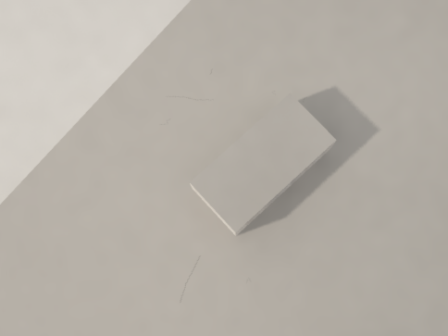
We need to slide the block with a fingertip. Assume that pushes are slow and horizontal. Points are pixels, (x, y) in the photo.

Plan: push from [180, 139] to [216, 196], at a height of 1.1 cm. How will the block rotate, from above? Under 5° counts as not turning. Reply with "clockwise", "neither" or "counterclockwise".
counterclockwise
